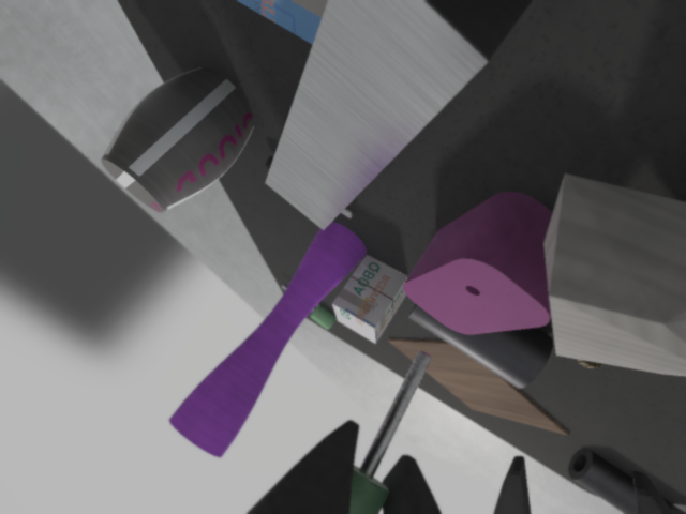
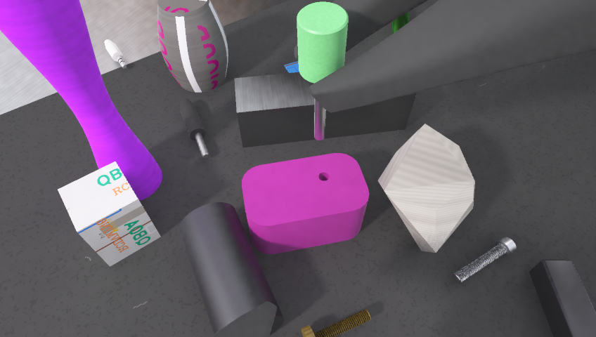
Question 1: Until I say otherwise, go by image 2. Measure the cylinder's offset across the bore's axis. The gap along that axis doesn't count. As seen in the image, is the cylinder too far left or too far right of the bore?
Too far left
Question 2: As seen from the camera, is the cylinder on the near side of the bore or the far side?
far
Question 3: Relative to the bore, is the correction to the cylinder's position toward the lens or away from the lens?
Toward the lens
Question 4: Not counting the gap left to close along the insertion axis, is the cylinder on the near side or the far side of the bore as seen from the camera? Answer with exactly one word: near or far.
far
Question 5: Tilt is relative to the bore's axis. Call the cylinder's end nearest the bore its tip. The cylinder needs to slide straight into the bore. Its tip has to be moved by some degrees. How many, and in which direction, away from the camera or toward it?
5.0 degrees, toward the camera.
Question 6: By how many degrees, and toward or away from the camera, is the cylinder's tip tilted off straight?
5.0 degrees, away from the camera.
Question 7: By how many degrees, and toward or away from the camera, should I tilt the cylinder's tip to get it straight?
5.0 degrees, toward the camera.
